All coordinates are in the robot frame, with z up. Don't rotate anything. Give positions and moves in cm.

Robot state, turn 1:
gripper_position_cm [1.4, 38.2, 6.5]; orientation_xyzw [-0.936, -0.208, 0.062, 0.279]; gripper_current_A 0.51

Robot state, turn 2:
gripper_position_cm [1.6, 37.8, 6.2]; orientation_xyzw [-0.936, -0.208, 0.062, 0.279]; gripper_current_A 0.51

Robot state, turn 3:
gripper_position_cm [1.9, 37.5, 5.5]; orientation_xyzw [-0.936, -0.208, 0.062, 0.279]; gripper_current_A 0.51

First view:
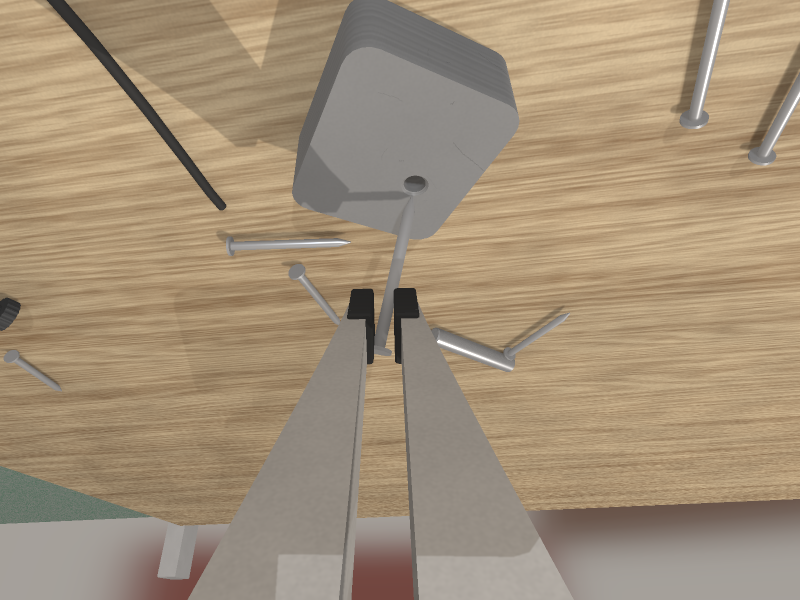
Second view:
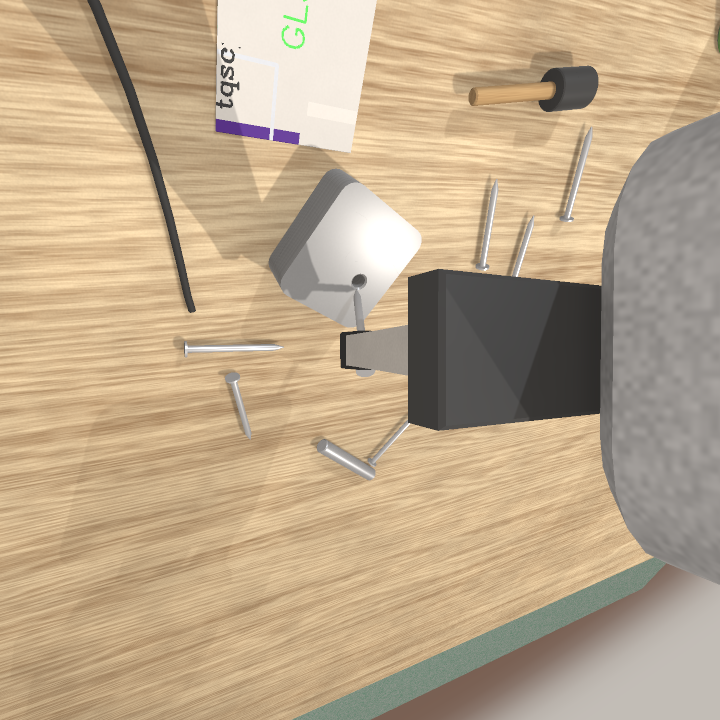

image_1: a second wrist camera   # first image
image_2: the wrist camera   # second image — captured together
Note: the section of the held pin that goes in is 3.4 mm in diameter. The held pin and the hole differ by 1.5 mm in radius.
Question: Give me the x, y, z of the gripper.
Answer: [1.9, 37.5, 5.5]

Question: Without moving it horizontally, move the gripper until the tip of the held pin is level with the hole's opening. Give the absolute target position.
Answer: [1.9, 37.5, 5.5]

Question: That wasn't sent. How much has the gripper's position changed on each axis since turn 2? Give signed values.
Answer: [0.3, -0.3, -0.7]
